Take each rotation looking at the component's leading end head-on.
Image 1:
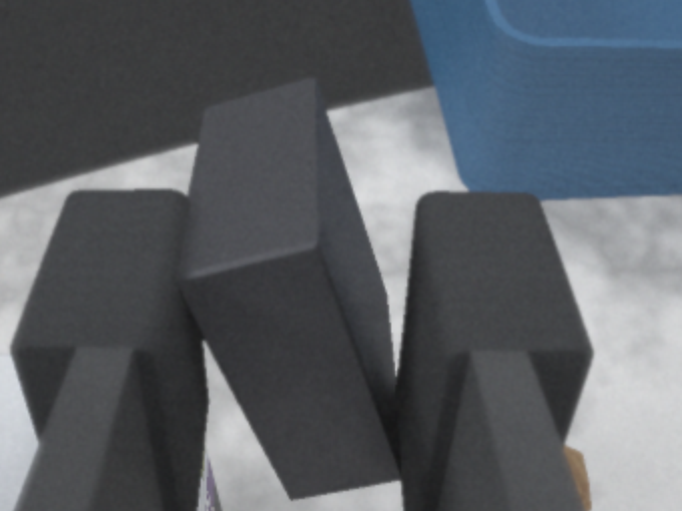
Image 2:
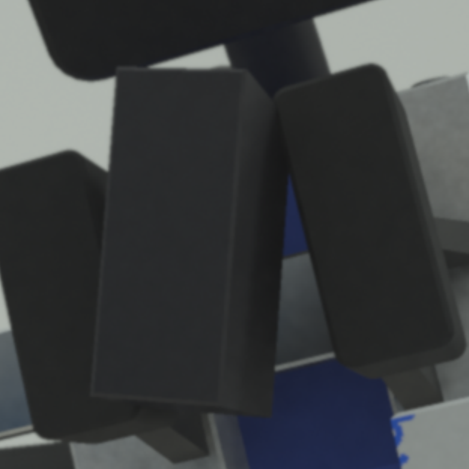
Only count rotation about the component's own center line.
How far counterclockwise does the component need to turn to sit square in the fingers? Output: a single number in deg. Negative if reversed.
18
